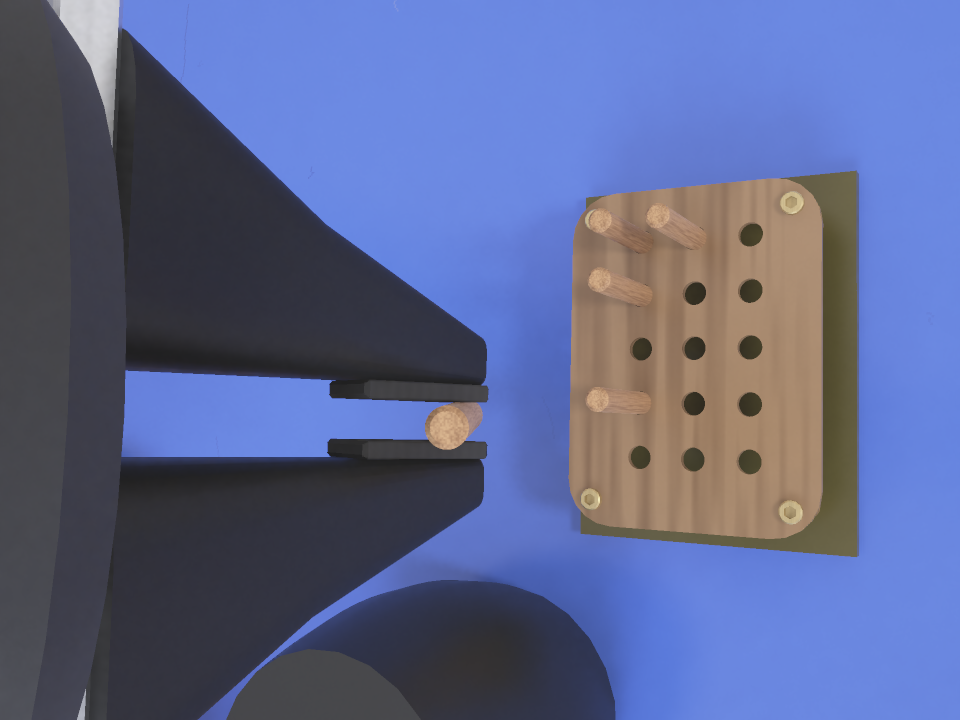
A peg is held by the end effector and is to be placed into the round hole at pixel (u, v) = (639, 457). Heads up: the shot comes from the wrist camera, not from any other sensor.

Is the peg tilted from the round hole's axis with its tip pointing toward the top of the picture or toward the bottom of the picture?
up

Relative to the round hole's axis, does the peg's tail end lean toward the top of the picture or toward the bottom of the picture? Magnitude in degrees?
3 degrees down

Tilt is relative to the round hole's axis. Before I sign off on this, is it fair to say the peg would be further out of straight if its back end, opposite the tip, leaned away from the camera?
No

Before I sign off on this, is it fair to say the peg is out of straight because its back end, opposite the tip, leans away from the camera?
No

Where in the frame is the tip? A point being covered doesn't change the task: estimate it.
(467, 415)

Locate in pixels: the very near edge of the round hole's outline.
(650, 457)

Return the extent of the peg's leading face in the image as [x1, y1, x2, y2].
[455, 403, 478, 426]

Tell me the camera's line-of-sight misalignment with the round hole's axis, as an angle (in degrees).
20

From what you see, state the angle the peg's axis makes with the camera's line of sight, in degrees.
4

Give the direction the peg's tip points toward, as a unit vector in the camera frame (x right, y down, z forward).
[0.04, 0.02, 1.00]

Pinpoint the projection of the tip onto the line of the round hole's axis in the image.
(478, 467)

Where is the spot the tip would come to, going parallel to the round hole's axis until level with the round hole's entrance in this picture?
(629, 420)

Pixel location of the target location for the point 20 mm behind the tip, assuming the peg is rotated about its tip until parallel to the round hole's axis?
(390, 412)
